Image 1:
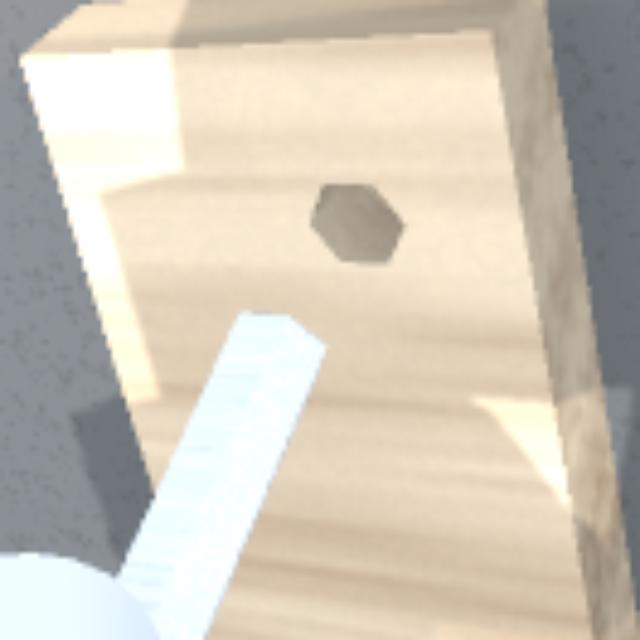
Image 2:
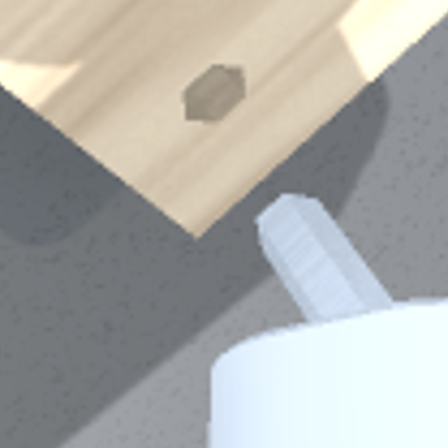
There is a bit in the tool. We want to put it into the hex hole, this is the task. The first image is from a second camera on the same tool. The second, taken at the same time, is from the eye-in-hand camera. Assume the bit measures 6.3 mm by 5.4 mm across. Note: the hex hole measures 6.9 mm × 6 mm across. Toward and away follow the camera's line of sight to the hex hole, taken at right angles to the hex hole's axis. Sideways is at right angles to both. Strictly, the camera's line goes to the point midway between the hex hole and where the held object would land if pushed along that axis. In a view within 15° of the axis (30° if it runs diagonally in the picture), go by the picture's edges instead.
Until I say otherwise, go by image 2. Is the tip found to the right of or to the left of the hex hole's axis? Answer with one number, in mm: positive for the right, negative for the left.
-1.8
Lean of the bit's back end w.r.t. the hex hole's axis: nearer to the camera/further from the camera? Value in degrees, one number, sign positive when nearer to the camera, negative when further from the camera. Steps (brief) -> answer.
If it were straight, the bit would be seen about 52° from end-on
It's seen about 35° from end-on
Its back end leans 52 - 35 = 17° nearer to the camera, so its tip points further from the camera
So: 17
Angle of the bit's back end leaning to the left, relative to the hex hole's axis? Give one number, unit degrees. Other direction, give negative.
2
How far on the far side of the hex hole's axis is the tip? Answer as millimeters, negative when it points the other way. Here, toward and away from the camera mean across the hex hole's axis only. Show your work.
Image 2: tip at [288, 222], hex hole at [214, 94]
Image 1: tip at [280, 339], hex hole at [356, 224]
Let g be the gap along the axis, d the offset away from image 2's camera, and s the offset to the right in image 2
s ≈ -1.8 mm
In image 2 it looks 12.1 mm out along the axis: 0.73 g + 0.68 d + 0.01 s = 12.1
In image 1 it looks 8.0 mm out along the axis: 0.62 g - 0.63 d + 0.47 s = 8.0
Solving: g = 15.5 mm, d = 1.2 mm
So: 1.2
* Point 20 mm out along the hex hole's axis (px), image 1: [223, 394]
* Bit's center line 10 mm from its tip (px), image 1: [220, 475]
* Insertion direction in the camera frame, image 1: [0.51, -0.55, 0.66]
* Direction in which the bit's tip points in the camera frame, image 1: [0.41, -0.77, 0.48]
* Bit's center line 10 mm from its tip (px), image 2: [329, 282]
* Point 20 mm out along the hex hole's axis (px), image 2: [326, 237]
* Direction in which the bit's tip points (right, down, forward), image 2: [-0.31, -0.50, 0.81]
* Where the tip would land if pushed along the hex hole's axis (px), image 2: [204, 113]
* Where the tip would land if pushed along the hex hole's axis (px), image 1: [379, 211]
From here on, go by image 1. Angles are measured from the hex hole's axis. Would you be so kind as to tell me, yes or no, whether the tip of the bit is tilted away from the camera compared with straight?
No
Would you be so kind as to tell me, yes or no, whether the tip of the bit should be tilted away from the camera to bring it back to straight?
Yes
